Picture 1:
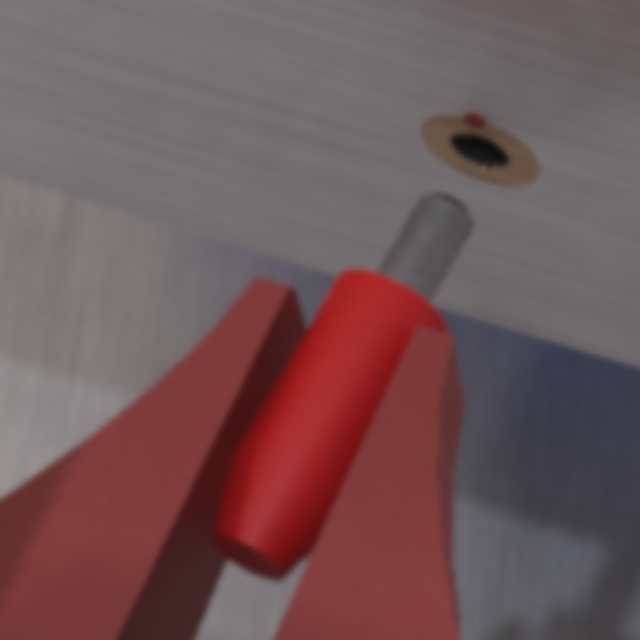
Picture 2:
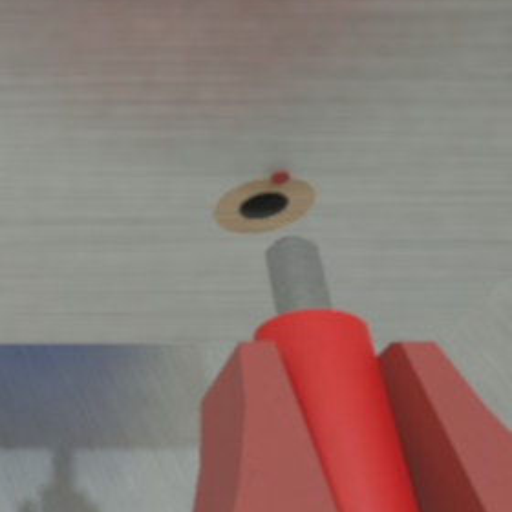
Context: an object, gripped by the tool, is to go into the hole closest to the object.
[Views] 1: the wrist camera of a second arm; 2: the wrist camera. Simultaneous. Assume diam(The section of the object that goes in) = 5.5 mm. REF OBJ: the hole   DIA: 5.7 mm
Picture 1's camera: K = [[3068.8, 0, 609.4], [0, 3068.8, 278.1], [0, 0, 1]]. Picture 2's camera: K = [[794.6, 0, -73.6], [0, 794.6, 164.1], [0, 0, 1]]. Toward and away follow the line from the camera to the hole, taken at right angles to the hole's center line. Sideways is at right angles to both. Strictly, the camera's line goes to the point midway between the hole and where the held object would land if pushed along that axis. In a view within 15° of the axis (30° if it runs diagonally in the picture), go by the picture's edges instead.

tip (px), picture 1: [450, 205]
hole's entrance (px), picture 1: [479, 150]
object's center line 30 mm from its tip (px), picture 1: [289, 486]
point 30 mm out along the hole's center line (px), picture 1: [358, 436]
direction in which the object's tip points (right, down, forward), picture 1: [0.43, -0.80, 0.41]
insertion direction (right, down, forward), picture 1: [0.33, -0.84, 0.43]
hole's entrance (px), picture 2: [263, 205]
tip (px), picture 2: [290, 246]
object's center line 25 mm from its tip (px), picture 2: [339, 474]
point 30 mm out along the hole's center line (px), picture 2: [347, 459]
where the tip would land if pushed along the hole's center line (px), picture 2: [271, 193]
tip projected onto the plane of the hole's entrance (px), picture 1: [479, 137]
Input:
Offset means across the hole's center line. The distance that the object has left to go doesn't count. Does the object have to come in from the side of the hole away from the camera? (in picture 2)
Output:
No
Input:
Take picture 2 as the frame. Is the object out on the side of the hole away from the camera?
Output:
No
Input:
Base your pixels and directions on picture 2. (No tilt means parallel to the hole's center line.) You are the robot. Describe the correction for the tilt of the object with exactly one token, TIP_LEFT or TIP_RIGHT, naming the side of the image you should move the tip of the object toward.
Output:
TIP_LEFT
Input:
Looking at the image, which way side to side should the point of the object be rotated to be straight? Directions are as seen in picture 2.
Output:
Left
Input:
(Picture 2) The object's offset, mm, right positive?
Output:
1 mm
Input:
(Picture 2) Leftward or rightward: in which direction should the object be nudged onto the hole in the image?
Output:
Leftward
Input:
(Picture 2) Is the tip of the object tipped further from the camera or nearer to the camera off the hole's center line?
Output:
further
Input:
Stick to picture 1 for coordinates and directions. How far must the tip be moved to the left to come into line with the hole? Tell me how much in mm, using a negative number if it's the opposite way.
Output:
0
